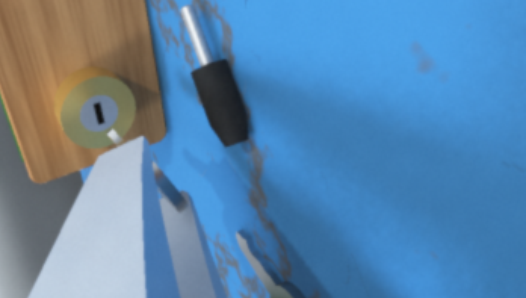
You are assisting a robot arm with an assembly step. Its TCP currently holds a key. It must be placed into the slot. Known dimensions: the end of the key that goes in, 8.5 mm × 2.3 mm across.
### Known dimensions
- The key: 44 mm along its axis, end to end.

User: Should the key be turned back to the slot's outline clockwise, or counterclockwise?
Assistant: clockwise
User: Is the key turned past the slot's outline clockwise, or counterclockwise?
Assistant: counterclockwise
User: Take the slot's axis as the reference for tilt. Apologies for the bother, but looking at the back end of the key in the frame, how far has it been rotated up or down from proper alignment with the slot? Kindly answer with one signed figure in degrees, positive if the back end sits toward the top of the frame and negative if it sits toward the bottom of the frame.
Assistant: +3°
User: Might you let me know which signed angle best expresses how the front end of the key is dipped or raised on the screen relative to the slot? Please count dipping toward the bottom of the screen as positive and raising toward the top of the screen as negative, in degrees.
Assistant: +3°
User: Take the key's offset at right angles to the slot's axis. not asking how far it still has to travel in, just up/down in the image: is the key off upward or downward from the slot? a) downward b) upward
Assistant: a
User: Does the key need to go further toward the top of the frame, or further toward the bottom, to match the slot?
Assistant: Further toward the top
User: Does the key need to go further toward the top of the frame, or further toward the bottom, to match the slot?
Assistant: Further toward the top
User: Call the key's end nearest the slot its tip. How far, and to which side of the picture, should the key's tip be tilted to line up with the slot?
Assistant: 4° to the right
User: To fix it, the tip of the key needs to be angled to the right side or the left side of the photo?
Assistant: It needs to be angled to the right side.
